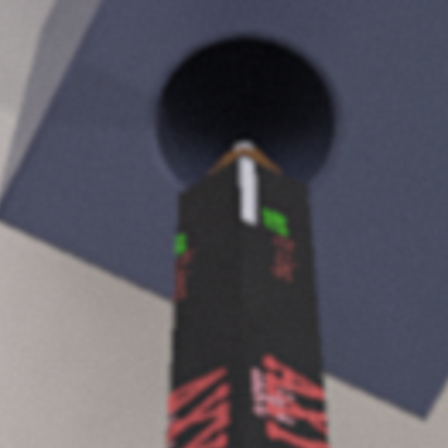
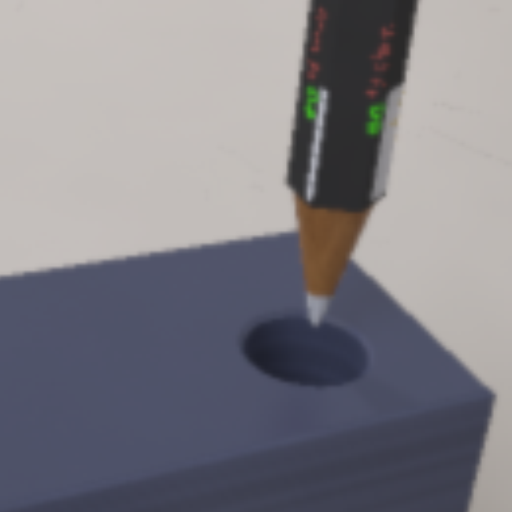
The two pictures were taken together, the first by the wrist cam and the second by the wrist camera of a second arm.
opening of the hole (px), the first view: (245, 126)
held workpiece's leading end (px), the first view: (244, 149)
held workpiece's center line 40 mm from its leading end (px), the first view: (247, 360)
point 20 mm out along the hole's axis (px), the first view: (243, 218)
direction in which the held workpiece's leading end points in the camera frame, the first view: [-0.02, -0.37, 0.93]
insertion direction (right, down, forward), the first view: [0.00, -0.37, 0.93]
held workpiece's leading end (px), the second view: (315, 322)
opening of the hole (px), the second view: (306, 346)
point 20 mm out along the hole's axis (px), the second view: (333, 184)
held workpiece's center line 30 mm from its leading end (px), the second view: (354, 66)
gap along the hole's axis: 2.8 mm
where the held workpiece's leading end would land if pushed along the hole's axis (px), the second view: (311, 343)
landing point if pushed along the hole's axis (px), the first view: (244, 137)
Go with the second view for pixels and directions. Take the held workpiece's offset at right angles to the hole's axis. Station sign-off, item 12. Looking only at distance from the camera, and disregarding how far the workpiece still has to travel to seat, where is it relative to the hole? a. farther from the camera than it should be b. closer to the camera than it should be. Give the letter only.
a
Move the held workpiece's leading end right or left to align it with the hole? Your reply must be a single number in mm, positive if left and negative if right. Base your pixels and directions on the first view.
0.0
